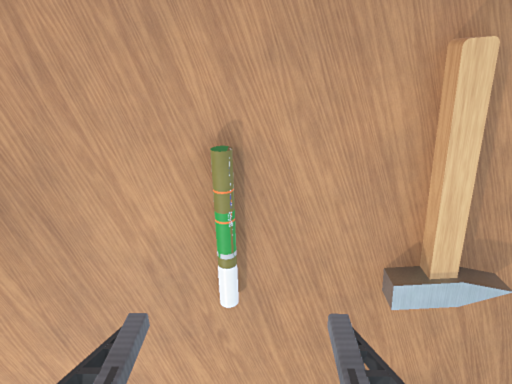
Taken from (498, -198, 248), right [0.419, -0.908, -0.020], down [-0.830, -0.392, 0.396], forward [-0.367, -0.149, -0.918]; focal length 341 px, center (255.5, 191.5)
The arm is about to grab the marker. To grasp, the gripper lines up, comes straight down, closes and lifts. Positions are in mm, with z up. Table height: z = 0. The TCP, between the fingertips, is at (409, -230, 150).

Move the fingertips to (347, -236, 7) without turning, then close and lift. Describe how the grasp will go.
It's held firmly, and lifts cleanly.

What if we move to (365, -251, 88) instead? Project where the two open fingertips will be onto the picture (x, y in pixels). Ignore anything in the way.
(192, 306) and (305, 306)
